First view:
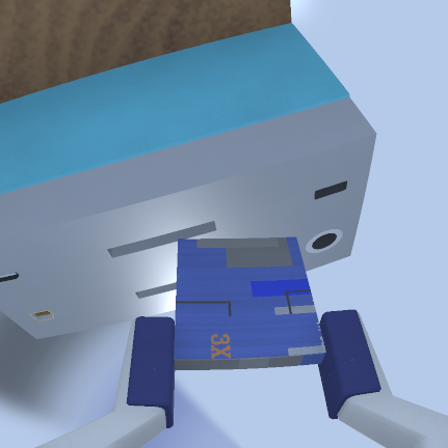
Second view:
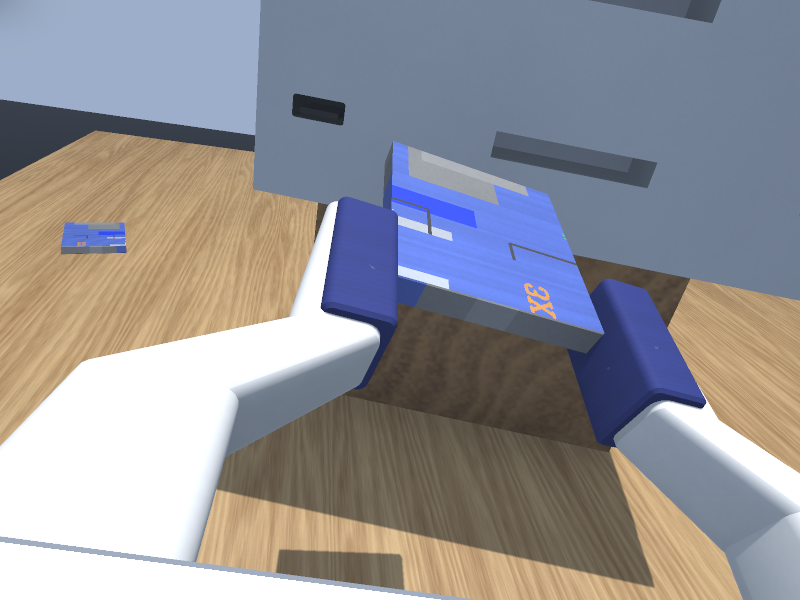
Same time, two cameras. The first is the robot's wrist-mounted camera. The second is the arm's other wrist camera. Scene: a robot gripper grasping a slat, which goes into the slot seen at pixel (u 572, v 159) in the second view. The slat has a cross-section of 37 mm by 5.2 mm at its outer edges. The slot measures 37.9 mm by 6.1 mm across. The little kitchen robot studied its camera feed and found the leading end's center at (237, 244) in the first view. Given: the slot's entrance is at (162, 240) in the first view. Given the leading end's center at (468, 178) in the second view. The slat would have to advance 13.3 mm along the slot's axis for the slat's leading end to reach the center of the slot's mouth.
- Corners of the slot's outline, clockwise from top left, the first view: (106, 249), (214, 220), (216, 230), (112, 258)
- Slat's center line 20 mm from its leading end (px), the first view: (243, 292)
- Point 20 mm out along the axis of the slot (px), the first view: (172, 290)
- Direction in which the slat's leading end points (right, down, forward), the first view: [0.00, -0.49, 0.87]
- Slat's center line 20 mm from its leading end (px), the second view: (478, 230)
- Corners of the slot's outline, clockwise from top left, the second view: (496, 131), (657, 162), (647, 188), (490, 157)
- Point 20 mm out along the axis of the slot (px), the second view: (590, 179)
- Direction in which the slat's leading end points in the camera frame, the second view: [0.00, -0.67, 0.74]
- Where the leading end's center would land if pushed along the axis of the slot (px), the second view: (468, 166)
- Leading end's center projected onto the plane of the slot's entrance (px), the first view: (226, 211)
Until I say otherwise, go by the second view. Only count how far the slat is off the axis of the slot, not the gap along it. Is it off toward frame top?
No
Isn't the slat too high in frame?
No
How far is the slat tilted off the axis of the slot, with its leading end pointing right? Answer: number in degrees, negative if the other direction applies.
-6.7
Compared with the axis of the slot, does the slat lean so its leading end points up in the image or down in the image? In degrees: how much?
Up, 16.3°
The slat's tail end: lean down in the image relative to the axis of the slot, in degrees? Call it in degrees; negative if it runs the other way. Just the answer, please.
16.3
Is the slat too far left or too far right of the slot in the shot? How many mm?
Left, 24 mm
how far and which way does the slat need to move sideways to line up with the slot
24 mm right
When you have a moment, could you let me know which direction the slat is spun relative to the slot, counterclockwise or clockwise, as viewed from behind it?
Clockwise
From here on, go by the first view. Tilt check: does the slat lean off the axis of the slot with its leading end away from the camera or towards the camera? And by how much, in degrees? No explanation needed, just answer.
Away, 14.9°
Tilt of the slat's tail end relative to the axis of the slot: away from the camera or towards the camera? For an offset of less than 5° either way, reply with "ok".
Towards
